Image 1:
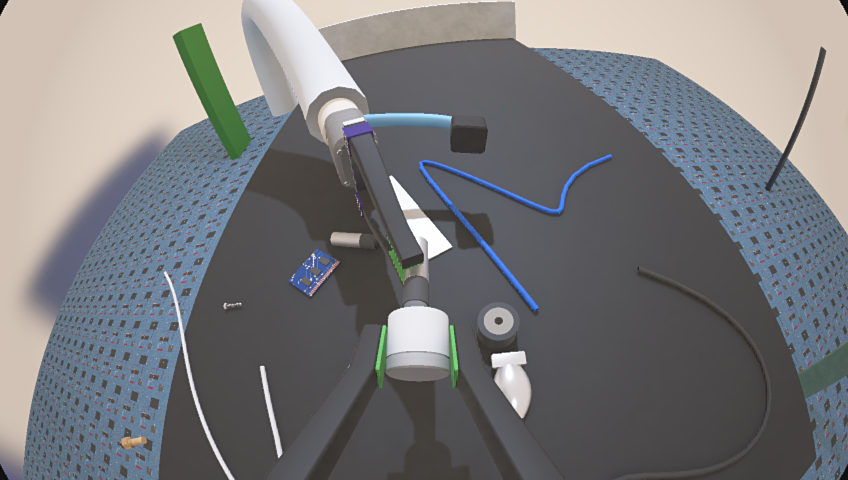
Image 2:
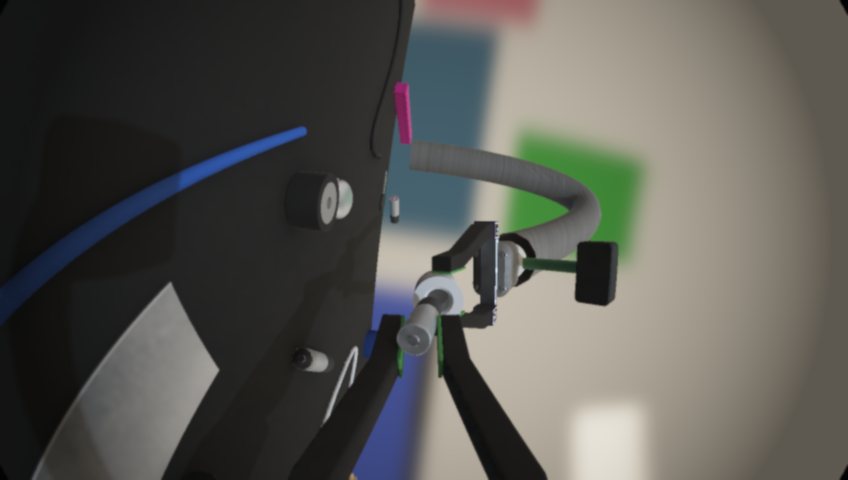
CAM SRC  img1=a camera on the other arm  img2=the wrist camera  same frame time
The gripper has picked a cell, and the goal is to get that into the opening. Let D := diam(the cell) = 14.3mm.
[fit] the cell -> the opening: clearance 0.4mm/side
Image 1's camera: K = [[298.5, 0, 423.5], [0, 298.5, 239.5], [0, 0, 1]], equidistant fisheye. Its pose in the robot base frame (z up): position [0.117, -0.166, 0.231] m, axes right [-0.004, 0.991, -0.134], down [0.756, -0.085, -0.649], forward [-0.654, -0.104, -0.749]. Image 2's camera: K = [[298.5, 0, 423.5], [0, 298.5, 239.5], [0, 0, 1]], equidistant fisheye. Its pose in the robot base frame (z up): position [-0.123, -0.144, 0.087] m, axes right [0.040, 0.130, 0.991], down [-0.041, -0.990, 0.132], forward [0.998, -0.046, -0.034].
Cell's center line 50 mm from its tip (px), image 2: (413, 340)
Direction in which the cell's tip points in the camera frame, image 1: [-0.01, 0.68, -0.73]
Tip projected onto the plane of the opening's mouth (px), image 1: (415, 323)
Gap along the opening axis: 9.8 mm
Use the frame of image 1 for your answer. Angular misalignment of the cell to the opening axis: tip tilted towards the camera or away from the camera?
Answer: Towards
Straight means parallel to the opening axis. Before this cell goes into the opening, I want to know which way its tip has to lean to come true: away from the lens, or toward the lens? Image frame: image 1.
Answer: Away from the lens
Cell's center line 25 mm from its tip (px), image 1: (416, 272)
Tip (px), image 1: (415, 307)
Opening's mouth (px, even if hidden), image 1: (418, 319)
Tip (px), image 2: (429, 308)
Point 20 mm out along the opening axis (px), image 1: (418, 286)
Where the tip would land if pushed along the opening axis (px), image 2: (429, 304)
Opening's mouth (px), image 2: (438, 301)
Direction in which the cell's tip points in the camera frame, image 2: [0.15, -0.04, 0.99]
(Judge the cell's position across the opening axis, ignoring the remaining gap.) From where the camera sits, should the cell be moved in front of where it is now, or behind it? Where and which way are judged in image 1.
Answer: in front
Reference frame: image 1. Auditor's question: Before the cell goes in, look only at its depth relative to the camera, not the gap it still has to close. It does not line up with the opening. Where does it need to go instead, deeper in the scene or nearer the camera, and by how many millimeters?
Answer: Nearer the camera, 5.4 mm
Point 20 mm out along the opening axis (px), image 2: (439, 310)
